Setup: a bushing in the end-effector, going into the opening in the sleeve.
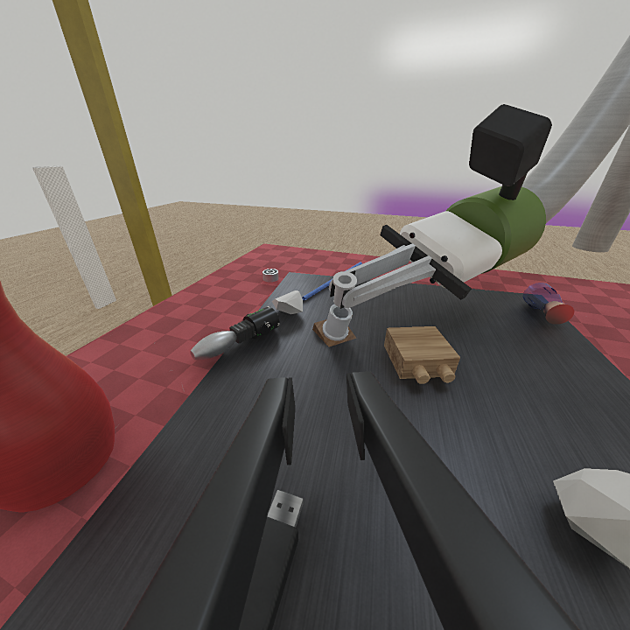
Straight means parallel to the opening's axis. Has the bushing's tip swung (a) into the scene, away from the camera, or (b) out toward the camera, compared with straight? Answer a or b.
a

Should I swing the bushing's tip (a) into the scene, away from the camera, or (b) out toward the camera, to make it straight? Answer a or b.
b

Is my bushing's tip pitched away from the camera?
Yes.

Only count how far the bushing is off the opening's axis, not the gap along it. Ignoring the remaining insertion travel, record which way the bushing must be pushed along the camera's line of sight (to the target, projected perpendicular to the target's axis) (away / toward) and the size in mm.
Away, 2.1 mm

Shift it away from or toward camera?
Away

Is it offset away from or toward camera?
Toward

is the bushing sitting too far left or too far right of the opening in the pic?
too far left

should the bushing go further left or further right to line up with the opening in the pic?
further right

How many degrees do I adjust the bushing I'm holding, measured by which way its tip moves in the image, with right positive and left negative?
-6°

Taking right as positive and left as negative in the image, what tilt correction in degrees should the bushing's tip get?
-6°
